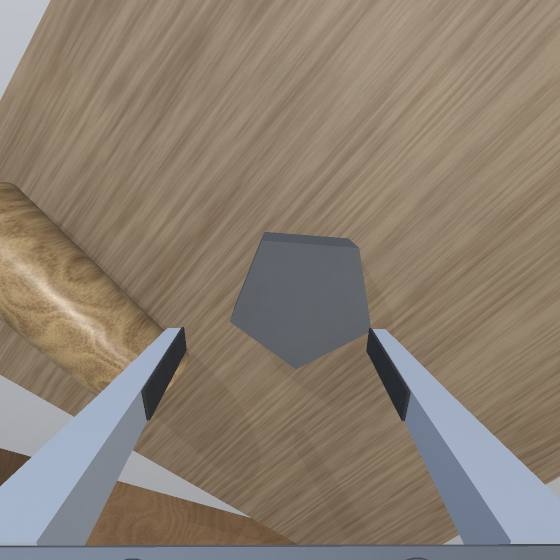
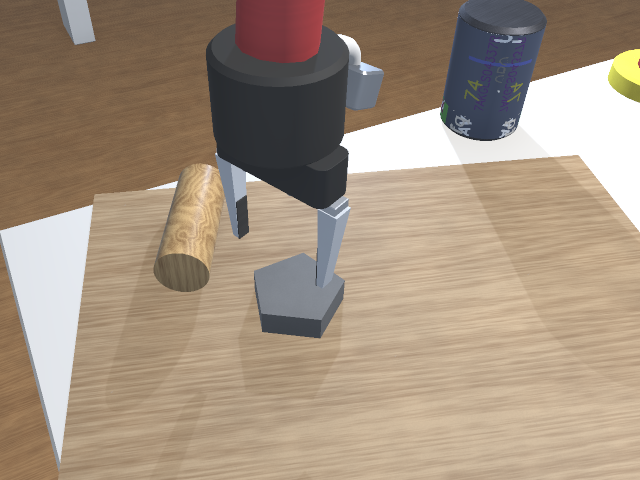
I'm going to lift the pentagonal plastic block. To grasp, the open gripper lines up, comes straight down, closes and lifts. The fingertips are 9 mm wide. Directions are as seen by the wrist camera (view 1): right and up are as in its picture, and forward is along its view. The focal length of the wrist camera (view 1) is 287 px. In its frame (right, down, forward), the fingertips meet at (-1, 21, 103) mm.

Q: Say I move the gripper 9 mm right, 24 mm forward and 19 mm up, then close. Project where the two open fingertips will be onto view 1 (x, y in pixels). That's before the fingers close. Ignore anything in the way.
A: (224, 283) and (371, 284)

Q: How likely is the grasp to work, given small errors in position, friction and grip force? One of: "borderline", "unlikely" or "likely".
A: likely
